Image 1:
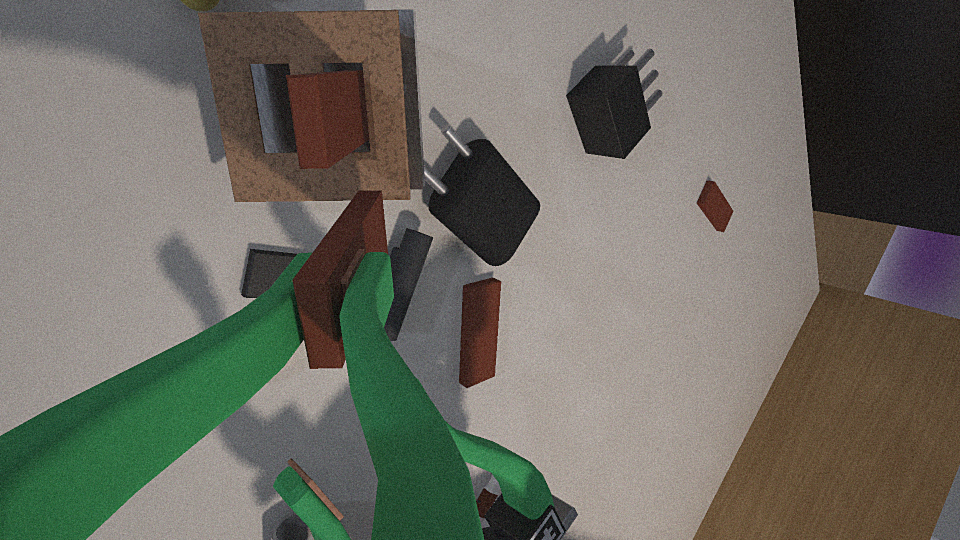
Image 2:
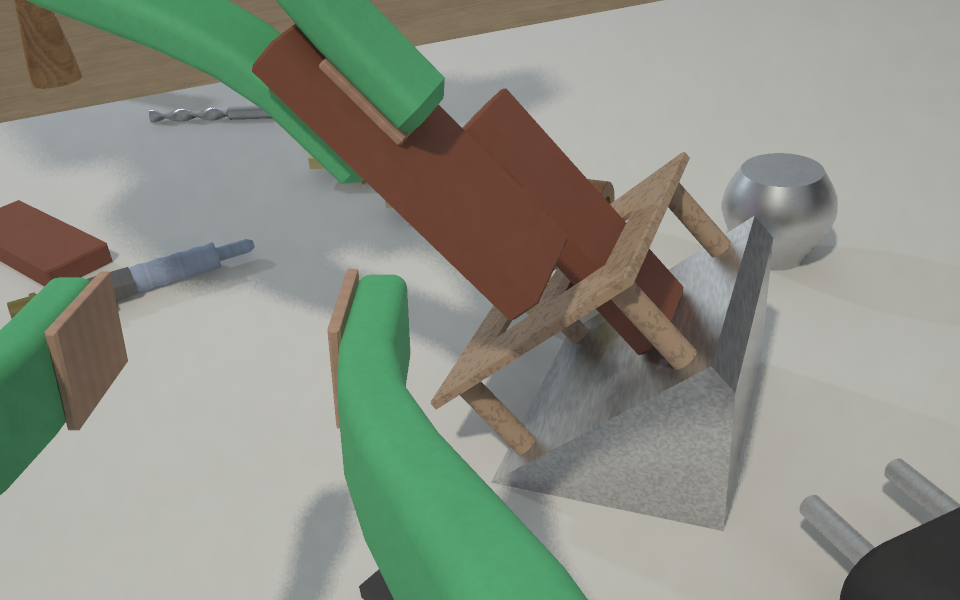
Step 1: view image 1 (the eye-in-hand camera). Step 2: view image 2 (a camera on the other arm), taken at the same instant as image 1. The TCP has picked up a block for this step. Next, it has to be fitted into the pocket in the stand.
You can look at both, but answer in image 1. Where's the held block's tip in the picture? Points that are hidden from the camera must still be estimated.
(374,223)
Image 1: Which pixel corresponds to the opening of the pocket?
(274,110)
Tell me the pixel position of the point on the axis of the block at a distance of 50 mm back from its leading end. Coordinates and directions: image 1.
(325,313)
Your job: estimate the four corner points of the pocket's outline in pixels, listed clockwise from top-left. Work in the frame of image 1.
(247,64), (287,63), (300,153), (262,154)
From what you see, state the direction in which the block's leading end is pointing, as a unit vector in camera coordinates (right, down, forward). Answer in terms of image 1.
[0.01, -0.43, 0.90]
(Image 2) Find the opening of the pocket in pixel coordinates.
(527,295)
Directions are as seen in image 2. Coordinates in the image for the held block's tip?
(542,278)
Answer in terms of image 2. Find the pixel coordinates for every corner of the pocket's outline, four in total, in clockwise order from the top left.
(527,278), (562,253), (526,314), (489,338)
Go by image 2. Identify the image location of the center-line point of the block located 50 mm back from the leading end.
(316,54)
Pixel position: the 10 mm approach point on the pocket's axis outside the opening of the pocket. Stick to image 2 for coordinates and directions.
(494,260)
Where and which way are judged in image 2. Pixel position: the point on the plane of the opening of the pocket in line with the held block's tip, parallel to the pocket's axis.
(576,316)
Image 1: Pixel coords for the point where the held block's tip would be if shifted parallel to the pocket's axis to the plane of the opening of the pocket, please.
(379,214)
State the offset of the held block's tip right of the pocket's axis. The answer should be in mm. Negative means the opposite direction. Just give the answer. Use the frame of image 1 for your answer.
+27.0
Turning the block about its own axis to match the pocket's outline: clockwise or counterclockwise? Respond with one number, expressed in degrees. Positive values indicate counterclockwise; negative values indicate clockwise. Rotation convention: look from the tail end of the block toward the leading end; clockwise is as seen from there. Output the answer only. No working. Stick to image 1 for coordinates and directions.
0
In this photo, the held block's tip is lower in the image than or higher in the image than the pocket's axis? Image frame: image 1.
Lower
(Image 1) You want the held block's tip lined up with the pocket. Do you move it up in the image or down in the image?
Up
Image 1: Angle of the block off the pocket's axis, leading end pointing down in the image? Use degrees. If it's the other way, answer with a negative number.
-4
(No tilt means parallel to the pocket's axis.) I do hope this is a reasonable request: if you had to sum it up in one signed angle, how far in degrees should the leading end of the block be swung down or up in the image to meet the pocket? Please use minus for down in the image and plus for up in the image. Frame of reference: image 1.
-4°
